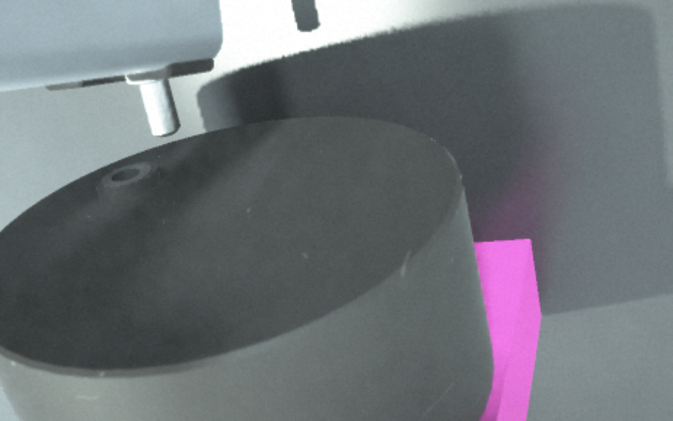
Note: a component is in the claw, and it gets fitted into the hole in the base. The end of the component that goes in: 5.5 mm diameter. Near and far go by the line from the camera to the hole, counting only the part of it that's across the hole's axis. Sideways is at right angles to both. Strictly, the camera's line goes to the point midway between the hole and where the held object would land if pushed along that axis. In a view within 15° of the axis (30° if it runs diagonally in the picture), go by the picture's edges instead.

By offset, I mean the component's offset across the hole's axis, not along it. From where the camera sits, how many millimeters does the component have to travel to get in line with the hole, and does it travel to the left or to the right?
9.8 mm, to the left
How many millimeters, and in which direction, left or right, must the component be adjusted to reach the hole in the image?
9.8 mm, left
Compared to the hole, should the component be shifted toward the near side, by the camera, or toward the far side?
Toward the far side, 6.9 mm.
